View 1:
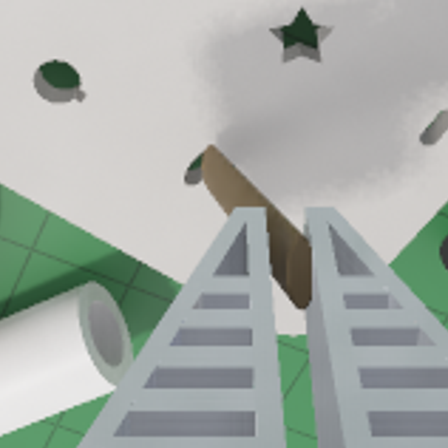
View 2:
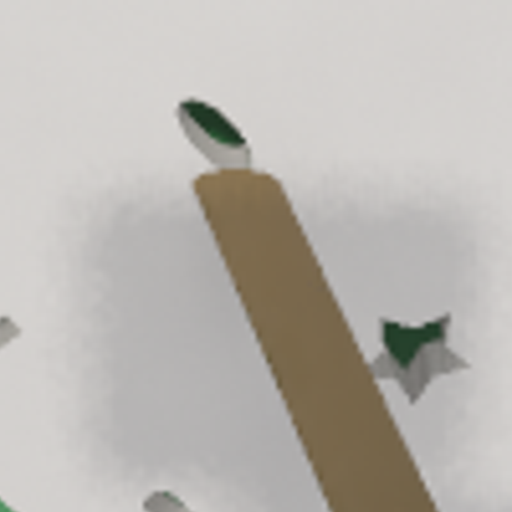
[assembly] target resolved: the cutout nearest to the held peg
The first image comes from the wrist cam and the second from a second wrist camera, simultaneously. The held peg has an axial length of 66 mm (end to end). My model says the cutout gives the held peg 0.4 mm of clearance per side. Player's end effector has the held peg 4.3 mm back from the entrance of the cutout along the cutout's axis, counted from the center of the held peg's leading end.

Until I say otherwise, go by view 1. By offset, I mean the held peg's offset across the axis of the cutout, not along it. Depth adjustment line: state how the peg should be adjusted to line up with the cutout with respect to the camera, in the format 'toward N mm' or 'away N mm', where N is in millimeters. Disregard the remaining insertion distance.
away 2.6 mm
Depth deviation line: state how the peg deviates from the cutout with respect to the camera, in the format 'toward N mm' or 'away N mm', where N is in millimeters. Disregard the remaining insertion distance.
toward 2.6 mm
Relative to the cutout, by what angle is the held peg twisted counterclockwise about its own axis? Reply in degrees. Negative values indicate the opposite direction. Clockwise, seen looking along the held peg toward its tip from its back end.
34
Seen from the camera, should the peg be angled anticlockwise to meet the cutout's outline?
No
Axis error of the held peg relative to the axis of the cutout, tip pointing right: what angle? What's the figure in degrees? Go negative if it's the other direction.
-10
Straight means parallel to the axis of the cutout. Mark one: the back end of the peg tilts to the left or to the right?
right
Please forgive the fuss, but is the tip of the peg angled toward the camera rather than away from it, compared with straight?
No
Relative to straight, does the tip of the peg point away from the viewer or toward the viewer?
away
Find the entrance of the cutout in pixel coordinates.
(201, 167)
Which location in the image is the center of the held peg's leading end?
(211, 167)
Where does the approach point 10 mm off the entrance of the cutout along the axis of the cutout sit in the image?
(199, 193)
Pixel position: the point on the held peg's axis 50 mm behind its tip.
(271, 238)
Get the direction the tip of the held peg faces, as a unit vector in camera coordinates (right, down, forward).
[-0.19, -0.07, 0.98]
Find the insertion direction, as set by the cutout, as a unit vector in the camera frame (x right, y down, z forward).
[0.01, -0.38, 0.92]
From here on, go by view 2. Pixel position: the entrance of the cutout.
(215, 137)
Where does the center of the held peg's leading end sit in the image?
(235, 181)
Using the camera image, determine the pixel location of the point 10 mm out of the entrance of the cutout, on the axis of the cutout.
(221, 182)
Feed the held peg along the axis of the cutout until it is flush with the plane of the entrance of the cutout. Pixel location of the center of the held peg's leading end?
(232, 162)
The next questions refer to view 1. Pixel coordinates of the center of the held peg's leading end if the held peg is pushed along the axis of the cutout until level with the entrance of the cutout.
(211, 157)
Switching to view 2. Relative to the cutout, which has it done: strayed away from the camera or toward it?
away
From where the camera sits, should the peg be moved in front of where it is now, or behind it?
in front
